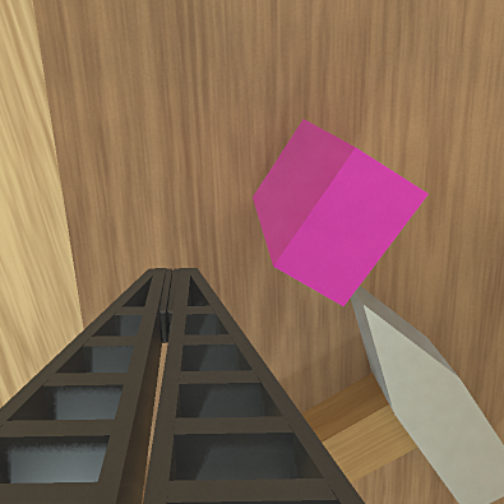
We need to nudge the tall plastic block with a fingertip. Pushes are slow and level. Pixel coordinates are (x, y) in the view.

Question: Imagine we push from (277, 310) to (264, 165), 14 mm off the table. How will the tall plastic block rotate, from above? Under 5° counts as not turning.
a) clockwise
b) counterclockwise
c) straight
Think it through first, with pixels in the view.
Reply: In the view, it goes mostly up.
The center of mass is at (319, 195). Projected to the push's height, it's at (308, 181).
The push's line passes left of the center of mass.
Pushing up, left of the center of mass, turns it clockwise.
Answer: a
